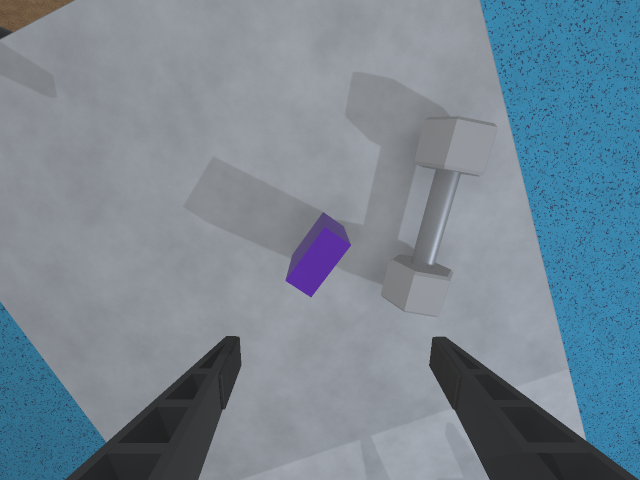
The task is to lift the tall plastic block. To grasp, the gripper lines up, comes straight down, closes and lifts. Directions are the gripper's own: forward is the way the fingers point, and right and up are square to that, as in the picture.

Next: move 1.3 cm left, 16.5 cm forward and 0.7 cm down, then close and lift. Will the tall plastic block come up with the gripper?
Yes.

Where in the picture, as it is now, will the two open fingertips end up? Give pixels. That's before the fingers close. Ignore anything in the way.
(267, 260) and (360, 261)

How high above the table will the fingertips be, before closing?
3.8 cm

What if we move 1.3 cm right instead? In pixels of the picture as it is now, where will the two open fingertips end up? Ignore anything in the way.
(266, 351) and (455, 351)

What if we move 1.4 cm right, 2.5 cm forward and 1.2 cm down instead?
(275, 342) and (436, 343)

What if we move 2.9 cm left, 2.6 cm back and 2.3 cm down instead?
(164, 431) and (381, 431)

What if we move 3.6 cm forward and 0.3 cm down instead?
(255, 320) and (409, 320)

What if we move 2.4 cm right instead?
(288, 350) and (477, 351)

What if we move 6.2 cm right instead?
(362, 351) and (550, 351)

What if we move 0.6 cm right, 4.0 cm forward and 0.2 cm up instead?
(265, 309) and (417, 309)

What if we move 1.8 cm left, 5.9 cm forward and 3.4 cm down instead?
(239, 342) and (372, 342)
